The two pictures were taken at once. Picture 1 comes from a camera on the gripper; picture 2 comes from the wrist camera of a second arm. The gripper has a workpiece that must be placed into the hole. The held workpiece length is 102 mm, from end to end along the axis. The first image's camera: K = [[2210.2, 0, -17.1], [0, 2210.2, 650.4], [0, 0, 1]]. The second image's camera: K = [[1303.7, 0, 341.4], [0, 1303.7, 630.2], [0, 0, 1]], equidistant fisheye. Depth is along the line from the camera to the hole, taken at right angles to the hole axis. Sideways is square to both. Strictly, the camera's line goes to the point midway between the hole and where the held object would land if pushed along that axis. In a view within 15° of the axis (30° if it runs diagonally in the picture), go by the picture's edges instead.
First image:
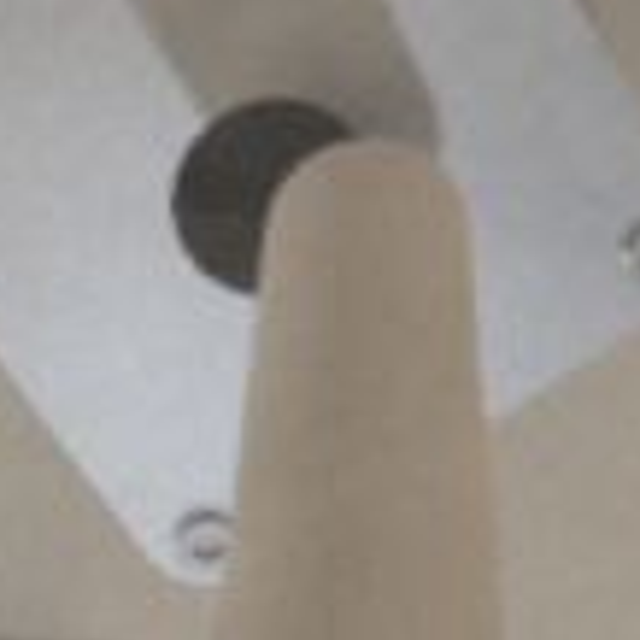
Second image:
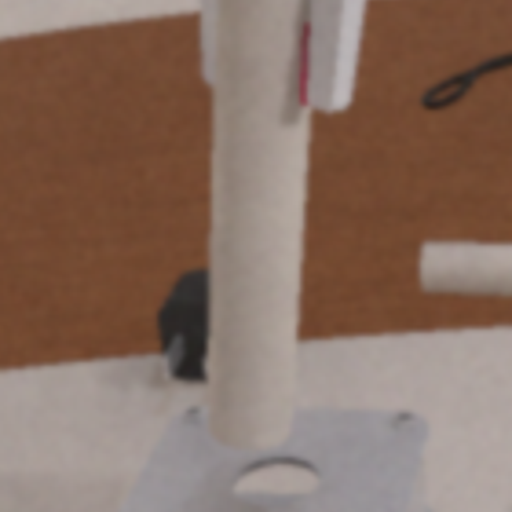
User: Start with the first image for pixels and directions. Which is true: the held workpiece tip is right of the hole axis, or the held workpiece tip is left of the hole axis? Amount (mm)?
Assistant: right, 6.2 mm
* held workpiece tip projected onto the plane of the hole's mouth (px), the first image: [351, 203]
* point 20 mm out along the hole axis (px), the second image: [264, 397]
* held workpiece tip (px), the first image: [366, 236]
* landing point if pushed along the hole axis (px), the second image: [255, 468]
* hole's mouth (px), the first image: [273, 199]
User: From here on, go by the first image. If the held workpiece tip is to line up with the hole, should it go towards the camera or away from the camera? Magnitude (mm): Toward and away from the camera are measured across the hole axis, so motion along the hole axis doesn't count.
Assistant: towards, 3.2 mm
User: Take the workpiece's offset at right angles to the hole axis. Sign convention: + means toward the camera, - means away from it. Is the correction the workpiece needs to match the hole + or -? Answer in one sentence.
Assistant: The correction is +.
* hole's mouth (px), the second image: [275, 480]
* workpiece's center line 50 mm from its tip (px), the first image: [360, 507]
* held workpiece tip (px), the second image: [249, 427]
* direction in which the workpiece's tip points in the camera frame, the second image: [-0.07, 0.73, 0.68]
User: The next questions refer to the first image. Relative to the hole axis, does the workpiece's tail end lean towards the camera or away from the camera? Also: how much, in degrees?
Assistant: away, 1 degree
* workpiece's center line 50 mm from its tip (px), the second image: [257, 207]
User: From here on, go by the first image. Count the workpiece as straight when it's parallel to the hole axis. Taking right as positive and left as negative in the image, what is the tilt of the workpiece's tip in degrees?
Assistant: 9°
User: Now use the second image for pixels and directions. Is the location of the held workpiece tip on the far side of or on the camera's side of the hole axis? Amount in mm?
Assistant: far side, 5.9 mm
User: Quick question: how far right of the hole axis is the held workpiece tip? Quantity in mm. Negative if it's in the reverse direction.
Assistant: -3.9
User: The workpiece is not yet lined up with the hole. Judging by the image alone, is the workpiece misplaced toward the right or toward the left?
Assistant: Toward the left
